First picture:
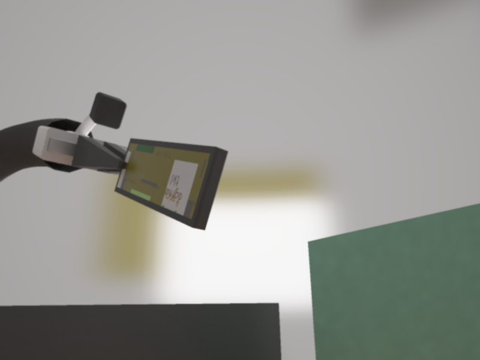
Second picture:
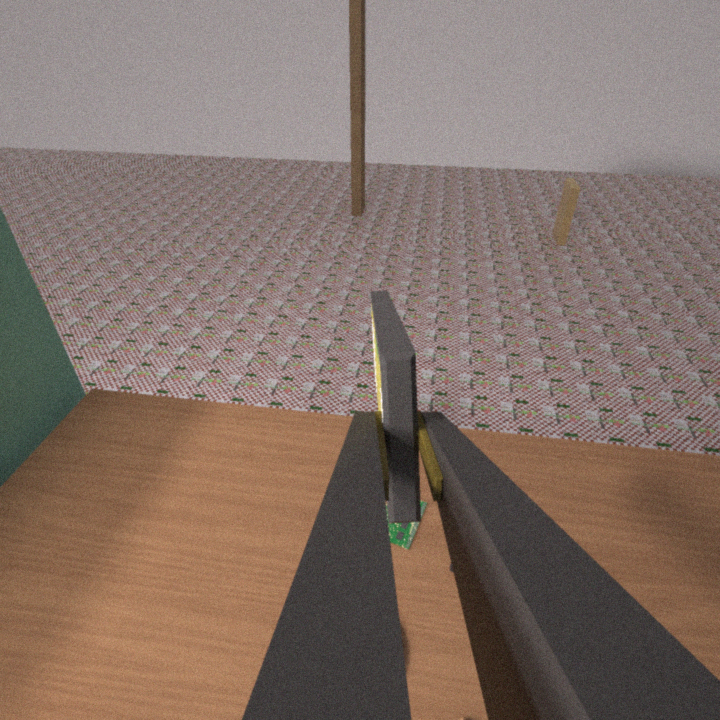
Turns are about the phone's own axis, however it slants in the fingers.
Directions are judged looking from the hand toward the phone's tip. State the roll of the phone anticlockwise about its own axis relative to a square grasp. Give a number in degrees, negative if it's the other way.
4

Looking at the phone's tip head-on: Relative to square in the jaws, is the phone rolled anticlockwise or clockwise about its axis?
clockwise
